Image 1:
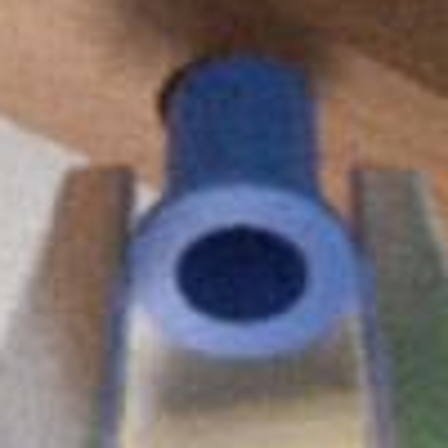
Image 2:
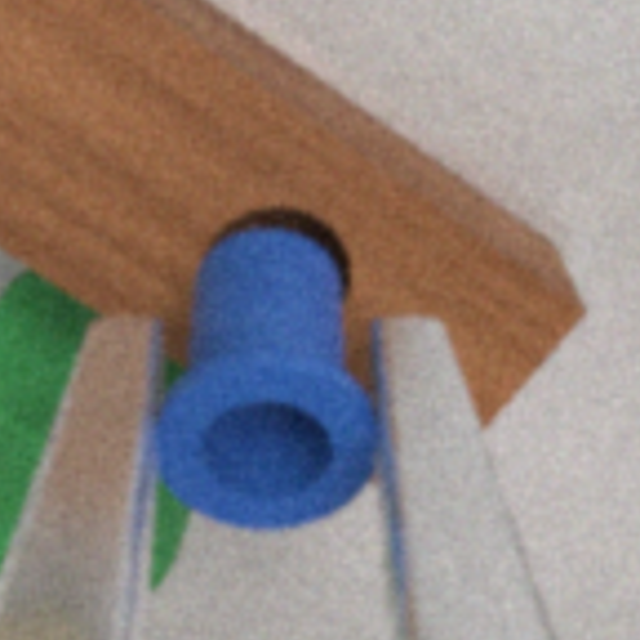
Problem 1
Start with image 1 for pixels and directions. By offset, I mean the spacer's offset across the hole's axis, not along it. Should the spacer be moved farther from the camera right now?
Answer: Yes

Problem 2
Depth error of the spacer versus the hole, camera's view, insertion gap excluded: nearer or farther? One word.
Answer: nearer

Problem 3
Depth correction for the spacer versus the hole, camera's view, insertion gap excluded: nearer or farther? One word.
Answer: farther

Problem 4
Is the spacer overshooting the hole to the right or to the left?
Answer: right

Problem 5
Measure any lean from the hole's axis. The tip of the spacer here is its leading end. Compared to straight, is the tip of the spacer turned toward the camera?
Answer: No

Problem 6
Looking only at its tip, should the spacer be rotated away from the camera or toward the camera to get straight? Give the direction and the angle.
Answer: Toward the camera, 11°

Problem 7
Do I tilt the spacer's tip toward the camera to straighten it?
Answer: Yes.
